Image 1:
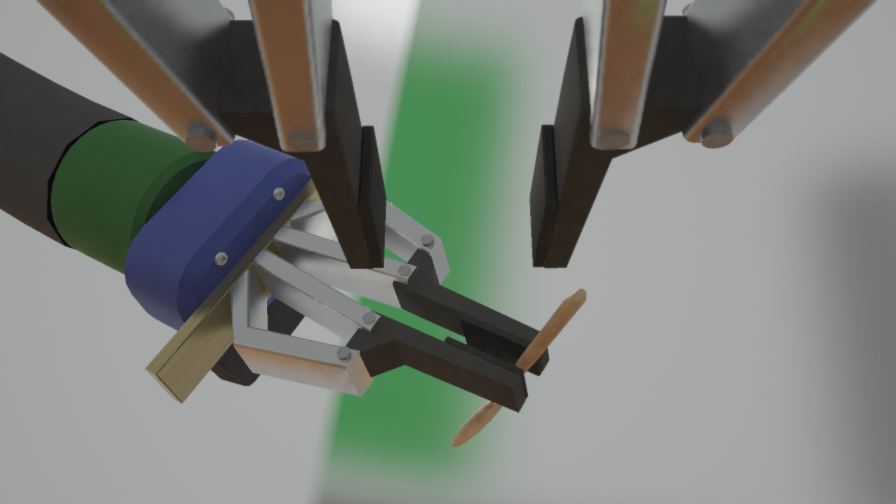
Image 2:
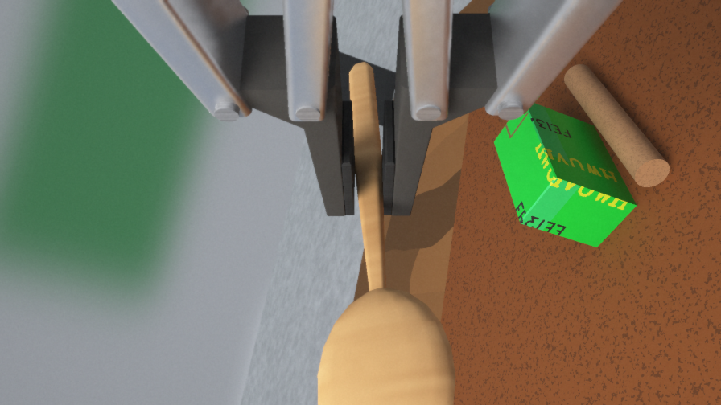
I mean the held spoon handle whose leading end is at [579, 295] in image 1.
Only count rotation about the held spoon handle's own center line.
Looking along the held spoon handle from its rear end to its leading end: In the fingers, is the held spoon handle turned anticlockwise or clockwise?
anticlockwise
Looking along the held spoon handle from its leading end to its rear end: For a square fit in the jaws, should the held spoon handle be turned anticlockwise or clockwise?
anticlockwise
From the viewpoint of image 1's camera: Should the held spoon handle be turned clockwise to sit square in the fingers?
no
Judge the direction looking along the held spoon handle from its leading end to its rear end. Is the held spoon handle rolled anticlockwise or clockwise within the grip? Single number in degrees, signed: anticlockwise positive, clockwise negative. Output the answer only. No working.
-16
